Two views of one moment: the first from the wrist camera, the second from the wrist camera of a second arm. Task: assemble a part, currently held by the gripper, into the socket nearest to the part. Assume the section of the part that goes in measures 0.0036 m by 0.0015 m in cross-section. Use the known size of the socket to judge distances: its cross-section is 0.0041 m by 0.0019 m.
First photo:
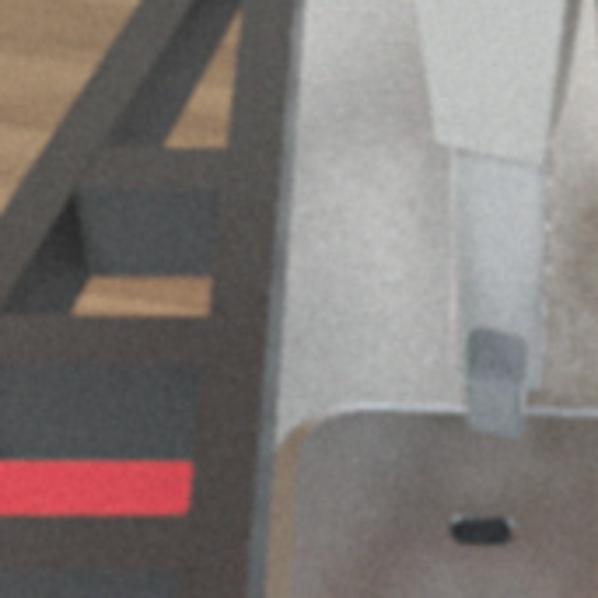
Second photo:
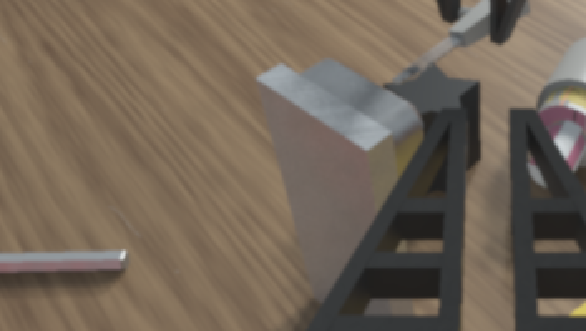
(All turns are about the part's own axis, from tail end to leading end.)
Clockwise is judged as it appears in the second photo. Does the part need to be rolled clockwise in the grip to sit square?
yes
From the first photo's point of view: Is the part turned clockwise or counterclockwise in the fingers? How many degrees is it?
clockwise, 17°
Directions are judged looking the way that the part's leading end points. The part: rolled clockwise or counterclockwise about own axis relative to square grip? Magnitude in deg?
clockwise, 17°
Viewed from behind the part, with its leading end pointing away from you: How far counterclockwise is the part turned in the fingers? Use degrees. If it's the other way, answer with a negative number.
-17
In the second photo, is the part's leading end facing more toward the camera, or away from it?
toward
